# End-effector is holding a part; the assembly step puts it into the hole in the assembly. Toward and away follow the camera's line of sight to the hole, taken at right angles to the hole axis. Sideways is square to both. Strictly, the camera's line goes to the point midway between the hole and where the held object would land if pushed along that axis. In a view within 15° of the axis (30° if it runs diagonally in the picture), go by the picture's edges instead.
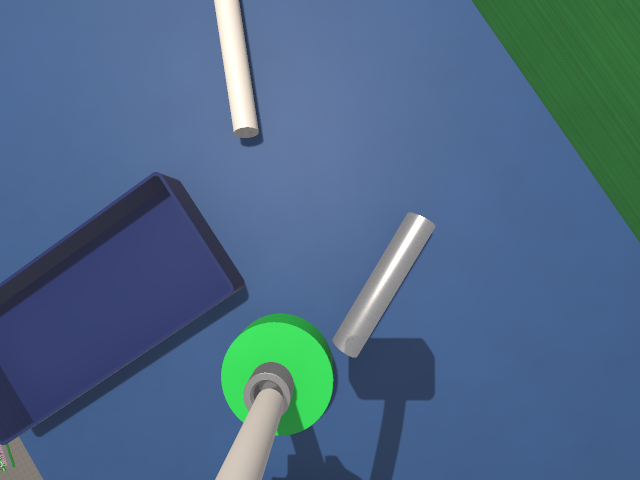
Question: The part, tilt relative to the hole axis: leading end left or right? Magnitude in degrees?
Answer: 1 deg right
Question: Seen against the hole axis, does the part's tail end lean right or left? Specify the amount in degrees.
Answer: 1 deg left
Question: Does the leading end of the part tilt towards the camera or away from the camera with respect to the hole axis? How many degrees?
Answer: 0 deg
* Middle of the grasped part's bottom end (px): x=269, y=403
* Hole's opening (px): x=266, y=397
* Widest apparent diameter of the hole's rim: 29 px
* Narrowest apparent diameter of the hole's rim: 27 px
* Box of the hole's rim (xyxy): [252, 382, 280, 411]
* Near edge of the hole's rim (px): x=271, y=383
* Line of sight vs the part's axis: 35 deg
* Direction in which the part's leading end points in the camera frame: [0.09, 0.01, 1.00]
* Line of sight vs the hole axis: 35 deg
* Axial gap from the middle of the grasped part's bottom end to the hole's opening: 5 mm
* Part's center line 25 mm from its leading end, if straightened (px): x=259, y=432
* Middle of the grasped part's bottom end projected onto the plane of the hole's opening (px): x=271, y=398
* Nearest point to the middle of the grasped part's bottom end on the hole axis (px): x=264, y=401
